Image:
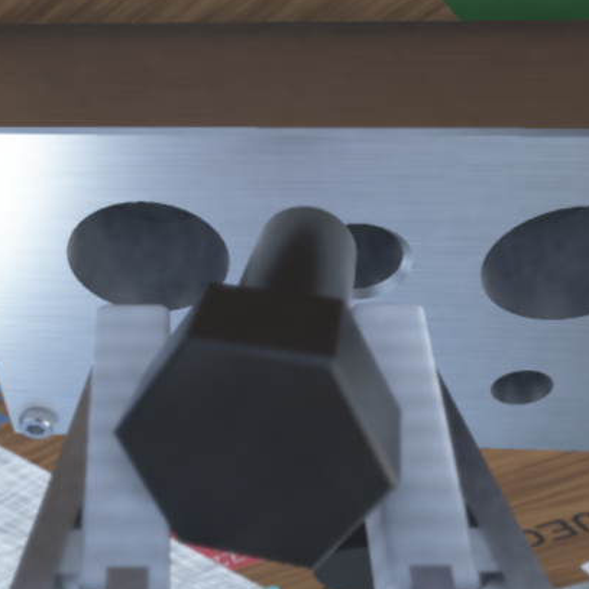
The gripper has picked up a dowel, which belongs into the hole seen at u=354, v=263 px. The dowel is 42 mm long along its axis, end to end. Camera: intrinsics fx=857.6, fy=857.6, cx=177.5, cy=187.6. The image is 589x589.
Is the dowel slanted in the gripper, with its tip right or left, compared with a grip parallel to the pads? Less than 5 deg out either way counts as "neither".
right
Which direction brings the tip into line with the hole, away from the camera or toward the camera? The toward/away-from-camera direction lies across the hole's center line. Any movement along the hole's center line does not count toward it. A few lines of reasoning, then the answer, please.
Tip at (305, 252), hole at (354, 263)
Gap along the axis ≈ 13.5 mm
Pushed straight in, it lands at (301, 179)
Its miss has a component of 87.4 px toward the camera
Scale that way ≈ 4.94 px/mm
Offset = 87.4 / 4.94 = 17.7 mm
=> away
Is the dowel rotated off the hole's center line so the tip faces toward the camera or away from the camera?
away
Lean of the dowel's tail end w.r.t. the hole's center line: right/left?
left
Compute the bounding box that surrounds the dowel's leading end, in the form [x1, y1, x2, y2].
[256, 206, 356, 298]
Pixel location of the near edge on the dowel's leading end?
(303, 206)
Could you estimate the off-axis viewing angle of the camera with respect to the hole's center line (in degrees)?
48 deg
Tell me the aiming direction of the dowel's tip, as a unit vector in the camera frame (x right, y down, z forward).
[0.24, -0.33, 0.91]
